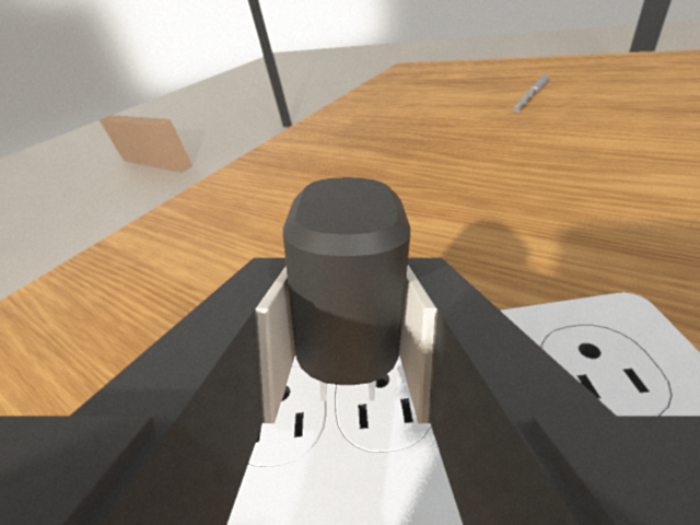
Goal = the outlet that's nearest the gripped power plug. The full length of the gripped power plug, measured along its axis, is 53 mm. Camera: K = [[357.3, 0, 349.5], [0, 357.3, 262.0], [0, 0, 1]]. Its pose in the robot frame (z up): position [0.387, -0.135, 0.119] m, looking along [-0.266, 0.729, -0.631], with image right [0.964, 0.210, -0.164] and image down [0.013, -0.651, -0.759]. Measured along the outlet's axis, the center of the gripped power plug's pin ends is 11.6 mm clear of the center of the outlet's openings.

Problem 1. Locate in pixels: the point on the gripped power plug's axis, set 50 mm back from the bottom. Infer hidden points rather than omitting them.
(347, 212)
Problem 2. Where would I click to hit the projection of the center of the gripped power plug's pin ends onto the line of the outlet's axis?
(378, 375)
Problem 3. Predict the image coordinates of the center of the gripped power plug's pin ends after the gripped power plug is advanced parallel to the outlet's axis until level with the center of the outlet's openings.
(354, 398)
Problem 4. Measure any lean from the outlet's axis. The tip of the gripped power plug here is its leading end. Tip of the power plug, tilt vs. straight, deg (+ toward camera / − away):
7°
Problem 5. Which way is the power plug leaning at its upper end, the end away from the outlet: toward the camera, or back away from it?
Back away from it
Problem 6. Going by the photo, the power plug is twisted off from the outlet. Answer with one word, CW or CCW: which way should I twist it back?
CCW
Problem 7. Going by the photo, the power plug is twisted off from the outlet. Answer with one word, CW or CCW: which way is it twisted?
CW
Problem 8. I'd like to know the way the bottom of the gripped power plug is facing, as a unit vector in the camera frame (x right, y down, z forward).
[0.00, 0.86, 0.51]
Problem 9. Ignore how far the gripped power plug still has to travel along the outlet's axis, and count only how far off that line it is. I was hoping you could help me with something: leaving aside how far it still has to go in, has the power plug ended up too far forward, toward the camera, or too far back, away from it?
back
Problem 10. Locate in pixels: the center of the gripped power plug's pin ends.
(347, 376)
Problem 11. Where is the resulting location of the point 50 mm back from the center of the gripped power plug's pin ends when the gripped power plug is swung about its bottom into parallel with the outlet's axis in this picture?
(304, 234)
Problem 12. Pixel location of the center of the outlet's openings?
(382, 396)
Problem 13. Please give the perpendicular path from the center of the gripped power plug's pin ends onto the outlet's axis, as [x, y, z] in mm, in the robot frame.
[8.5, 1.4, 0.0]
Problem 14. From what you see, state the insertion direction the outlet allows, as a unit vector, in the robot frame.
[0.00, 0.00, -1.00]
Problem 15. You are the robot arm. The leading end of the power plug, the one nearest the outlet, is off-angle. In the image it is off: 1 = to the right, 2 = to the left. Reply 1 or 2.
2
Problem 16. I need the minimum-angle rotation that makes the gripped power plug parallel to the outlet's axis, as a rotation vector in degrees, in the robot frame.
[11, -7, 0]
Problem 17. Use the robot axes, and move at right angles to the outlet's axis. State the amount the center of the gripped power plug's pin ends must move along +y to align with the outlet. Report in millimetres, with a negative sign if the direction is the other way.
1.4
